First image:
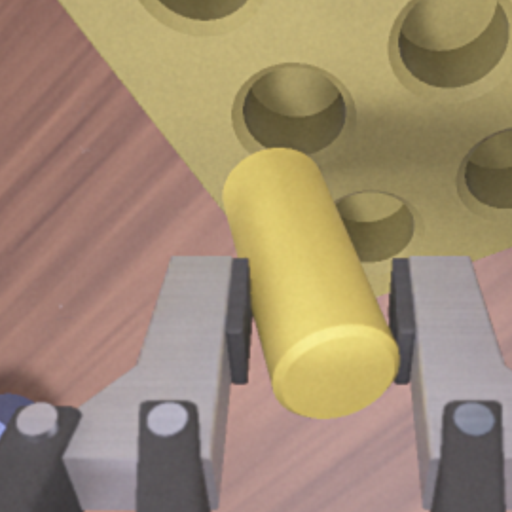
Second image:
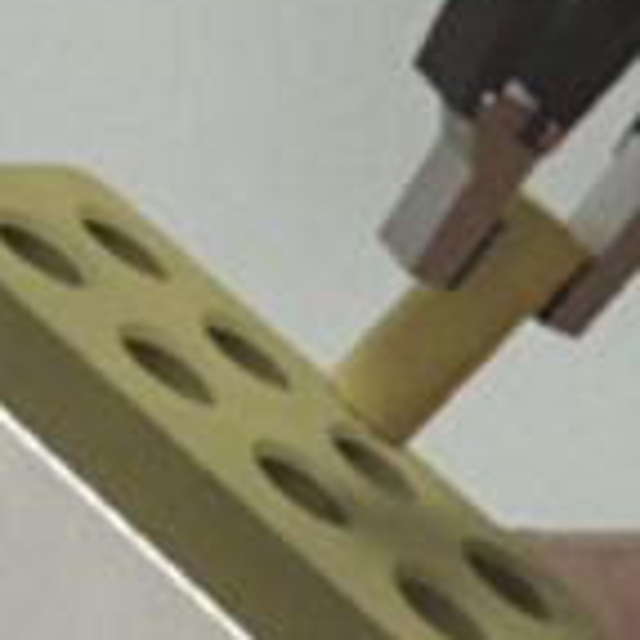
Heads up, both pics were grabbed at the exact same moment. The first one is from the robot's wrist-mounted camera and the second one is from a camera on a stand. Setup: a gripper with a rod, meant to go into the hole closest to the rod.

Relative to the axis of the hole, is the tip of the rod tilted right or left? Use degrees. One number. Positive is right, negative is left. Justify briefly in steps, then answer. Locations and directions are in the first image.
Tip at (272, 189)
30 mm back along its center line: (311, 300)
If it were straight, that would be at (264, 311)
The difference has a component of 46.4 px right
At about 6.69 px/mm, that's 46.4 / 6.69 = 6.9 mm
Its rear end leans asin(6.9 / 30) = 13° that way, so its tip points left
Answer: -13
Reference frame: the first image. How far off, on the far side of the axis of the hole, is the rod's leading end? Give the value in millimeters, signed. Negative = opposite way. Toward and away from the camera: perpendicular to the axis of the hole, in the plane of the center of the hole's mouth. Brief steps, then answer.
The first image: tip at (272, 189), hole at (294, 119)
The second image: tip at (360, 415), hole at (308, 484)
Let g be the gap along the axis, d the offset away from the first image's camera, and s the offset to the right in the first image
s ≈ -3.2 mm
In the first image it looks 12.3 mm out along the axis: 0.54 g + 0.84 d + 0.02 s = 12.3
In the second image it looks 14.2 mm out along the axis: 0.94 g - 0.25 d + 0.23 s = 14.2
Solving: g = 16.9 mm, d = 3.8 mm
Answer: 3.8
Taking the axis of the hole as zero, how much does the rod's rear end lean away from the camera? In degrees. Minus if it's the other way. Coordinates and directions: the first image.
-4
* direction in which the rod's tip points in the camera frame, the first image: [-0.24, -0.63, 0.74]
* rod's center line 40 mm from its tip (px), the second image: (526, 241)
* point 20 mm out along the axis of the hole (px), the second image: (375, 393)
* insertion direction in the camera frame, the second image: [-0.56, 0.78, 0.28]
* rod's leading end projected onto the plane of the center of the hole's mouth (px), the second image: (303, 493)
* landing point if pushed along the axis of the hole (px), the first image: (276, 135)
